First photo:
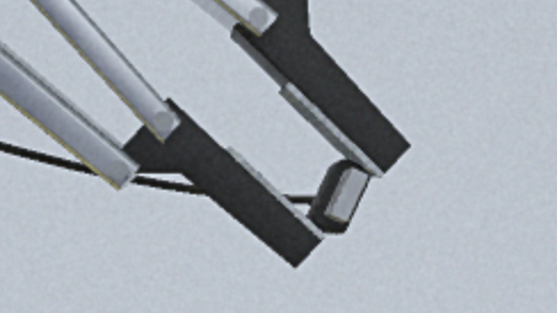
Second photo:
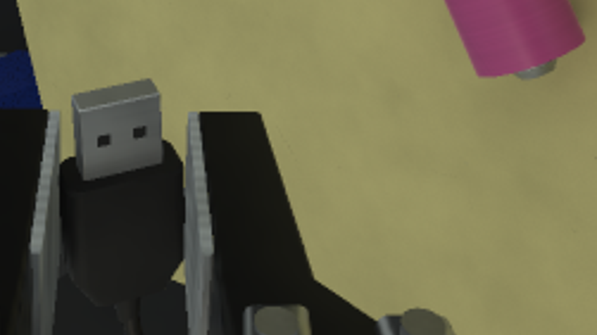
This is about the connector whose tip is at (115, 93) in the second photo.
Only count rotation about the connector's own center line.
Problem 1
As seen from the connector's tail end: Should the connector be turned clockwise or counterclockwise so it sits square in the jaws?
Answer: counterclockwise
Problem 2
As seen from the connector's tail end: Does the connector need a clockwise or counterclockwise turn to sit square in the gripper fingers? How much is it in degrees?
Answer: 18° counterclockwise
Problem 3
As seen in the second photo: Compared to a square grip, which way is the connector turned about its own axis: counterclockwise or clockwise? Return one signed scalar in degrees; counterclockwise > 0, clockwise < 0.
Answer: 18
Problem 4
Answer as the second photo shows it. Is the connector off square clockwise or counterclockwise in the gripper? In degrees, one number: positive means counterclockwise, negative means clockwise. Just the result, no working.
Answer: 18
